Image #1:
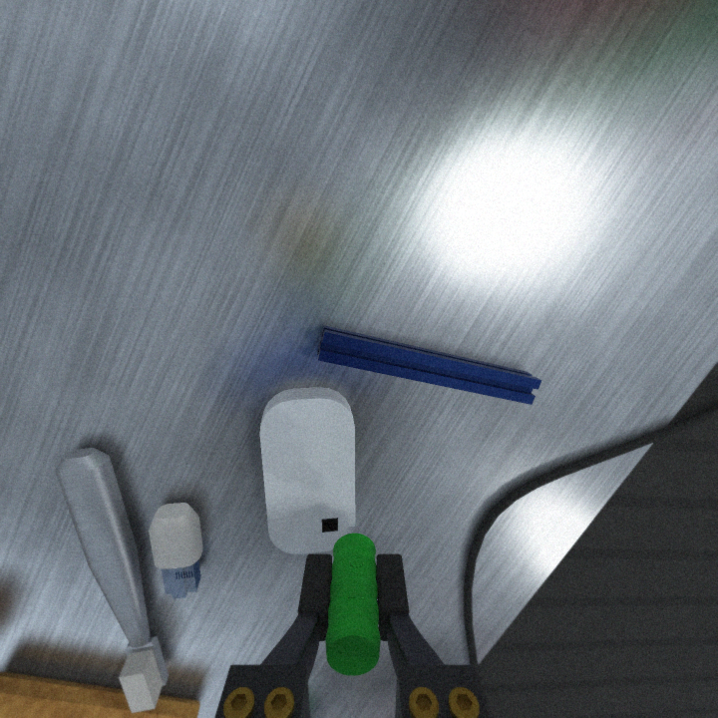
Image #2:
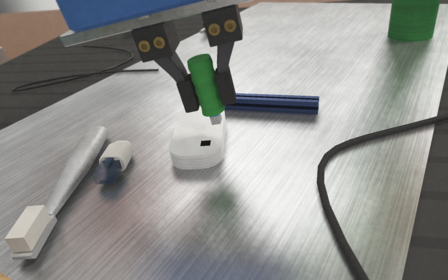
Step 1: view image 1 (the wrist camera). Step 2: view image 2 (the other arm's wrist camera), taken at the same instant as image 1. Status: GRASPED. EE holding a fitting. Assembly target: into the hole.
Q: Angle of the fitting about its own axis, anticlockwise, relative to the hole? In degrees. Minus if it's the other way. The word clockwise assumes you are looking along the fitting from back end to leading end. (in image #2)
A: -5.9
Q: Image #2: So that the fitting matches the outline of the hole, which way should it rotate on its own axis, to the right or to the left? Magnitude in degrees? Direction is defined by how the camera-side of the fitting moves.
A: right, 5.9°
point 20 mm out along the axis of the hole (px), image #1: (333, 567)
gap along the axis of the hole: 11.3 mm
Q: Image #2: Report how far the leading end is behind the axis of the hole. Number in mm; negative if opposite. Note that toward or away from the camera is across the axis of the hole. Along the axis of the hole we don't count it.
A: 4.2
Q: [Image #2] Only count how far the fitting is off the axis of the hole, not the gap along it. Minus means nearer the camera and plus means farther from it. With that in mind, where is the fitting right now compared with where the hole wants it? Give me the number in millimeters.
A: +4.2 mm
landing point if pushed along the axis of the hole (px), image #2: (219, 137)
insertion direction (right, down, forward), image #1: [-0.14, -0.30, 0.94]
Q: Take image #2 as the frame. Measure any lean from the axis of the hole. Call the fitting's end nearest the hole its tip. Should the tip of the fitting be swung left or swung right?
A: It should be swung left.
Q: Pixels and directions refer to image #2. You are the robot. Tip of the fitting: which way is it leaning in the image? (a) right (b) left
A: a
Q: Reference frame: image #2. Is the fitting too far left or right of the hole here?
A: right
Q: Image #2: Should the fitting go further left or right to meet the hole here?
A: left
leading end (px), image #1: (354, 532)
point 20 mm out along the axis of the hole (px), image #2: (201, 115)
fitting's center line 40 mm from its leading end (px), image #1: (352, 649)
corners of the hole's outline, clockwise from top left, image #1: (321, 519), (337, 517), (338, 530), (322, 532)
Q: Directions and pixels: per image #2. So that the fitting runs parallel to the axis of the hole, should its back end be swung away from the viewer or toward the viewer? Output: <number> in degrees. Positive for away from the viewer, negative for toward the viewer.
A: -1.5
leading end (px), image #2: (217, 122)
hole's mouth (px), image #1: (330, 525)
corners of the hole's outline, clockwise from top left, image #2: (201, 140), (210, 140), (210, 145), (200, 146)
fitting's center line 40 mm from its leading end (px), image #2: (199, 61)
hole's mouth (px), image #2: (205, 143)
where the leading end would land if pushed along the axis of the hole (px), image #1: (350, 511)
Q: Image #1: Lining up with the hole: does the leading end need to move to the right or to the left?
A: left
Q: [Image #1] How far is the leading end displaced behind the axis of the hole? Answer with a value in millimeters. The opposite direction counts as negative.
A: -4.8
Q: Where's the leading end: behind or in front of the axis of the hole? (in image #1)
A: in front
